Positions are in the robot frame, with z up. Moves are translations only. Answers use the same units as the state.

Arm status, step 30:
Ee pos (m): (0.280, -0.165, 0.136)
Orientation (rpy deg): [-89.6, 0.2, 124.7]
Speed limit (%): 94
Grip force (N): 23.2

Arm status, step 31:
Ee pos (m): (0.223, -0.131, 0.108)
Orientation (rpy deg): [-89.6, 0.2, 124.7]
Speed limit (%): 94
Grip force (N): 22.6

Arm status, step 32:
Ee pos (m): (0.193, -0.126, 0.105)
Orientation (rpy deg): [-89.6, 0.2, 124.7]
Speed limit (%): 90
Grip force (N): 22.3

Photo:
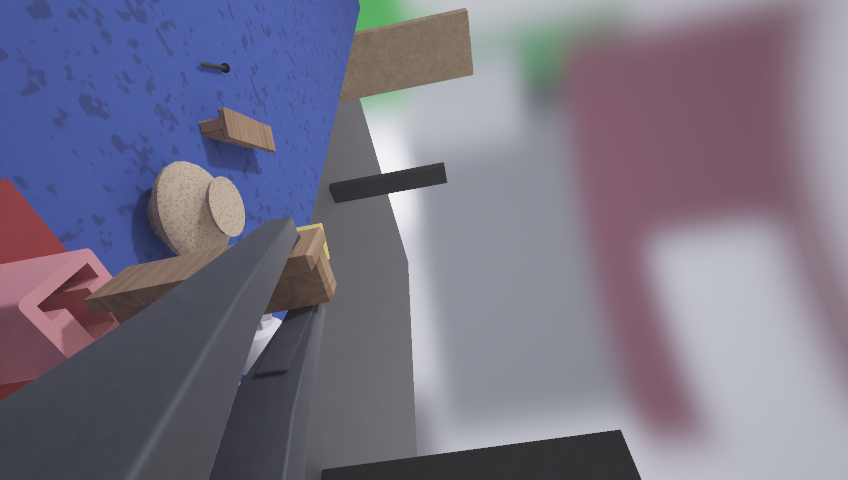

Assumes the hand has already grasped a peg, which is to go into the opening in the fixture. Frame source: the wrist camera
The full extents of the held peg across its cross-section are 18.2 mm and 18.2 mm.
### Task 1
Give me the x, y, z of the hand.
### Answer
(0.193, -0.126, 0.105)
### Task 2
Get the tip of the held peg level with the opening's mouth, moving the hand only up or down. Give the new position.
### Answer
(0.193, -0.126, 0.099)
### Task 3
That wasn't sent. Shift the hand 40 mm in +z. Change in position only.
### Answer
(0.000, 0.000, 0.040)
